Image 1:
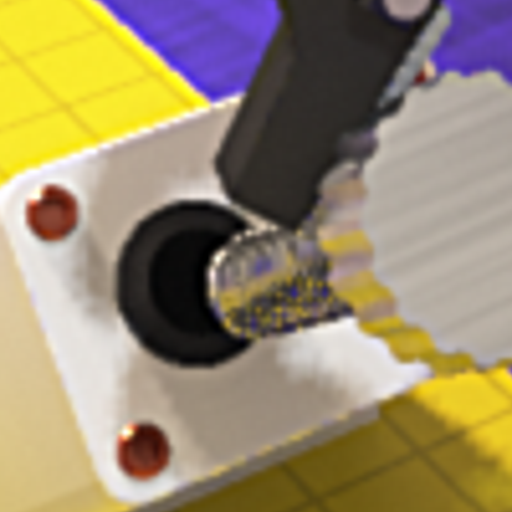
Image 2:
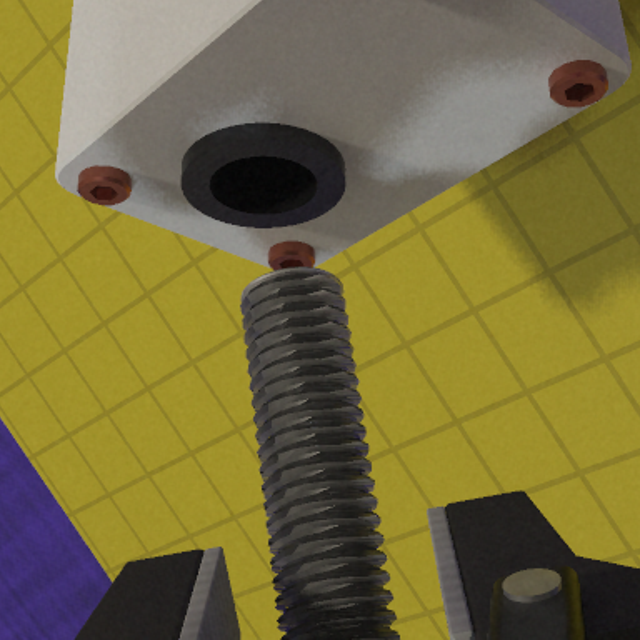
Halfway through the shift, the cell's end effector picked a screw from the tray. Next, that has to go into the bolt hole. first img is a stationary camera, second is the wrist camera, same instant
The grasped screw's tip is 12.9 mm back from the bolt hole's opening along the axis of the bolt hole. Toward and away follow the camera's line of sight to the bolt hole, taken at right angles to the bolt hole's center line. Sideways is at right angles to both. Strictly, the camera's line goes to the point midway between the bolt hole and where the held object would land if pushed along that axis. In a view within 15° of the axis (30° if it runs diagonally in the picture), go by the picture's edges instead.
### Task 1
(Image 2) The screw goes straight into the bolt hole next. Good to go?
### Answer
No. Swing the screw's rear end 6.3° to the left, pivoting on its tip. Move the screw 3.1 mm to the left and 1.8 mm nearer to the camera. Then push it straight in.
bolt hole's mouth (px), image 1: [199, 281]
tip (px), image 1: [254, 287]
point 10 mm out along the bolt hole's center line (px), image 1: [229, 264]
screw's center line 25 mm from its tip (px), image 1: [362, 254]
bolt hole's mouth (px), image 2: [263, 186]
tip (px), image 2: [291, 290]
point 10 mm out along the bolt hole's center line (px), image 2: [263, 261]
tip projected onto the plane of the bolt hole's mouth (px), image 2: [290, 194]
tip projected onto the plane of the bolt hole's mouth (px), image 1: [215, 308]
